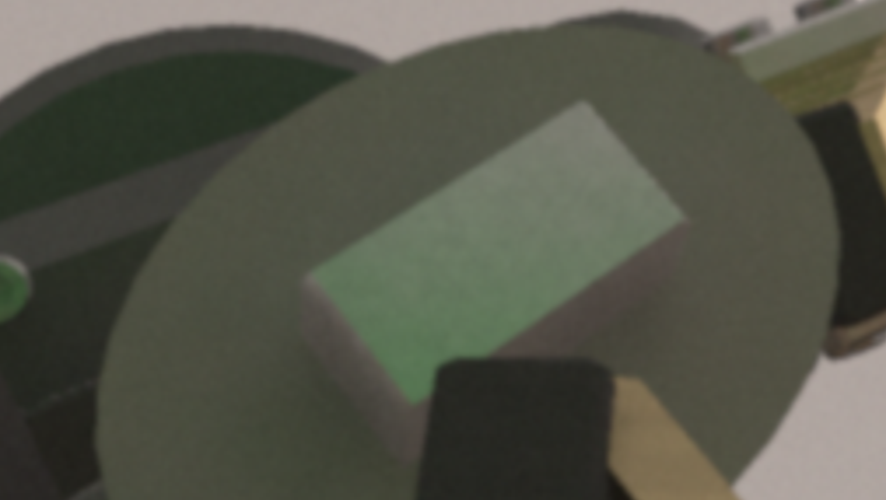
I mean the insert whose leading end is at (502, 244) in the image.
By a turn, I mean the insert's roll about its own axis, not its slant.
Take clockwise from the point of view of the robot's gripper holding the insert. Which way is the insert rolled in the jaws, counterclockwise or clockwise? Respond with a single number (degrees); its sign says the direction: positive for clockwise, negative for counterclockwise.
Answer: 12
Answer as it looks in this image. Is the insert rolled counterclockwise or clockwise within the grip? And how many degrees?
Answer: Counterclockwise, 12°
